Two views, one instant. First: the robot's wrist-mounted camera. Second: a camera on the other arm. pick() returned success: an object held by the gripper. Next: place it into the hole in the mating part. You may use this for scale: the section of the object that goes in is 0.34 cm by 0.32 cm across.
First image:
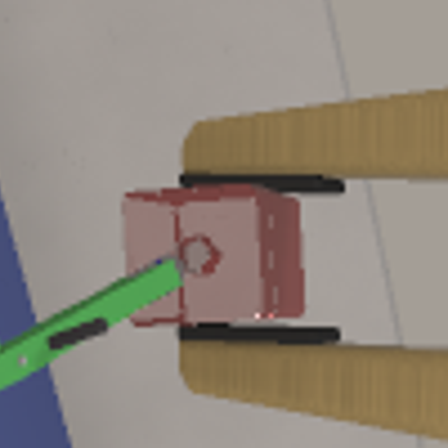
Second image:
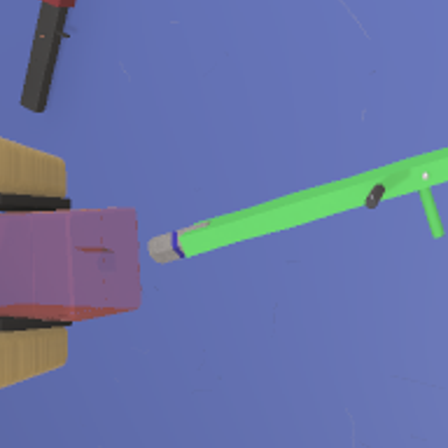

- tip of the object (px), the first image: [174, 268]
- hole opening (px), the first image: [190, 255]
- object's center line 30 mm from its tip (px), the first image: [22, 354]
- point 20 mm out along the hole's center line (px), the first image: [135, 250]
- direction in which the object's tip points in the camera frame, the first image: [0.48, -0.33, 0.81]
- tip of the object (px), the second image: [153, 251]
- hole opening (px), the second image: [107, 262]
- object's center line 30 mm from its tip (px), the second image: [385, 182]
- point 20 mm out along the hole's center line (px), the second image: [238, 263]
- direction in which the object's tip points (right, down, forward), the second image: [-0.84, 0.25, 0.49]
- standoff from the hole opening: 8 mm
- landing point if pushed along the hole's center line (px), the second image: [104, 251]
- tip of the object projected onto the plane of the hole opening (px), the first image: [194, 269]
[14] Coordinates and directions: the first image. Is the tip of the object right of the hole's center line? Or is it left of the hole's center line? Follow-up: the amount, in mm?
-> 0 mm
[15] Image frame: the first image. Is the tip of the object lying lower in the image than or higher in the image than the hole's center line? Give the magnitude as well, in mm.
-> lower, 1 mm
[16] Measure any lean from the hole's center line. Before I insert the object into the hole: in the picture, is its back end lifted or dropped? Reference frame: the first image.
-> Dropped
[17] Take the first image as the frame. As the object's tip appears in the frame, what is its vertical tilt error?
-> Tip tilted up
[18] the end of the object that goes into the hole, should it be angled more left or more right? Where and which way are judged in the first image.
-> left
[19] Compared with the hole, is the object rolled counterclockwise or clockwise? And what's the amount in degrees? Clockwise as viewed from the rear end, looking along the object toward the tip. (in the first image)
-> Unclear from this view: probably between 9.0° counterclockwise and 40.0° counterclockwise. I'd look again from closer, or from another side.
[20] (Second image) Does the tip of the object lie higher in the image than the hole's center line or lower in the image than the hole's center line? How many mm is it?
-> higher, 1 mm
